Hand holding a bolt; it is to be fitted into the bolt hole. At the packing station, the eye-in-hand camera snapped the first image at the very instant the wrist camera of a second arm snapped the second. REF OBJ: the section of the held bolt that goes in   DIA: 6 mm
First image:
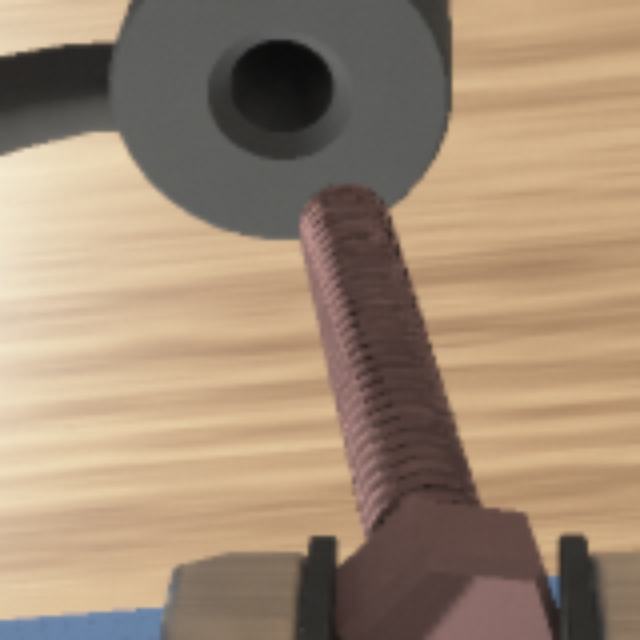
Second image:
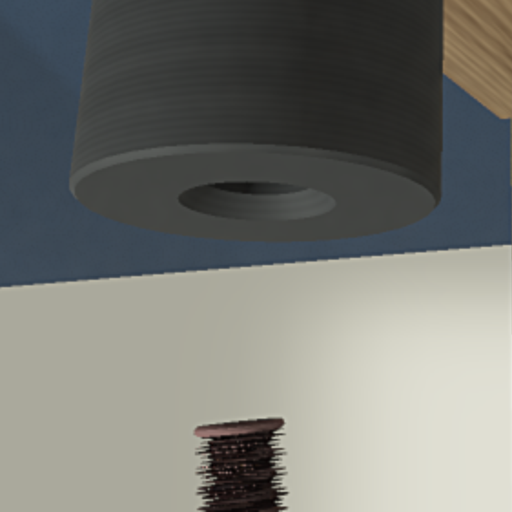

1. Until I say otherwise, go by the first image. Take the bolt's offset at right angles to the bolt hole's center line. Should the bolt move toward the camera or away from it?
toward
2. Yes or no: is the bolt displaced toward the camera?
No
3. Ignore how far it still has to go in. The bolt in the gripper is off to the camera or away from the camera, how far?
Away from the camera, 2 mm.
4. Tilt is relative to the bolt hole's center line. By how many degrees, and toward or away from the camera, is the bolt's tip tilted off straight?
4 degrees, away from the camera.
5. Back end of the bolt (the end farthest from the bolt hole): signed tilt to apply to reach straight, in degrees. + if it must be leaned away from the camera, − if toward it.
4°
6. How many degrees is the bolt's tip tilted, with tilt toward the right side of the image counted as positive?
-9°
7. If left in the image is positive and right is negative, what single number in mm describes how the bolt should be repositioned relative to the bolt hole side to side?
+5 mm
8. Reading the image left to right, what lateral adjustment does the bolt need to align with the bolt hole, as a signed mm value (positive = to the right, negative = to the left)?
-5 mm
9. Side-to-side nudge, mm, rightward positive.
-5 mm
